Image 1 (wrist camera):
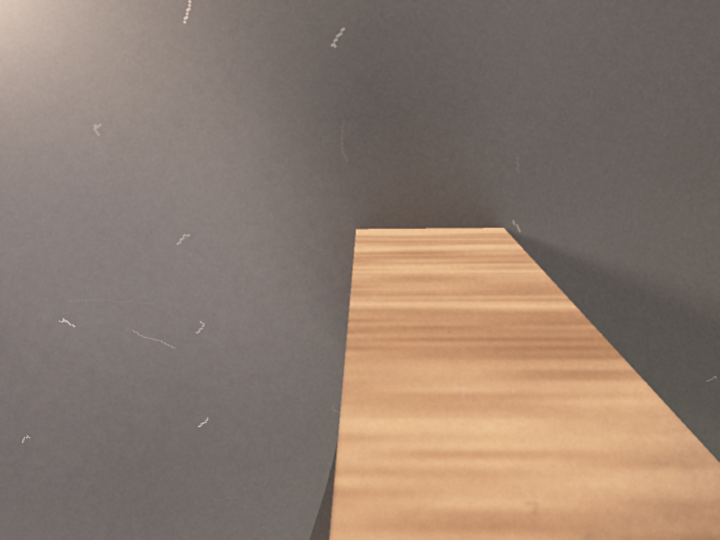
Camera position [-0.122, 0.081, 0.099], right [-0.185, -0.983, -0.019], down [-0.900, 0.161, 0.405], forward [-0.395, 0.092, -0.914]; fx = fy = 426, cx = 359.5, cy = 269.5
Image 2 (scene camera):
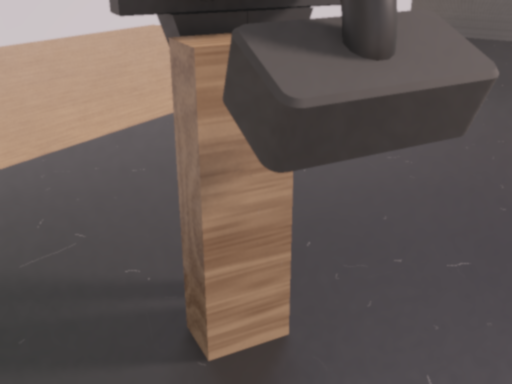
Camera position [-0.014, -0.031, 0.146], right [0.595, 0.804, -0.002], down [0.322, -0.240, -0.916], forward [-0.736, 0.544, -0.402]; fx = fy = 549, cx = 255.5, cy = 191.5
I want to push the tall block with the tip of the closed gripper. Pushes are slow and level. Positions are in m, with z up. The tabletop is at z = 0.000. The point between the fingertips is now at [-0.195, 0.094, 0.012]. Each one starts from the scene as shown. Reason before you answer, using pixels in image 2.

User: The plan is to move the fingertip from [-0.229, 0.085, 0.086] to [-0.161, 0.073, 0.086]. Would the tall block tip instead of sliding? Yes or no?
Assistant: Center of mass: [234, 201]
Path: [176, 97] to [244, 141]
The push is 0.086 m up, and the edge of the base is 0.012 m past the center of mass.
Tipping takes table friction over about 0.1, and most tables have more.
Answer: Yes

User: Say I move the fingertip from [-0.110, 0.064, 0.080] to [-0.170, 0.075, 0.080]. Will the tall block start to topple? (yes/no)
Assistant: Center of mass: [234, 201]
Path: [326, 213] to [233, 148]
The push is 0.080 m up, and the edge of the base is 0.012 m past the center of mass.
Tipping takes table friction over about 0.1, and most tables have more.
Answer: yes
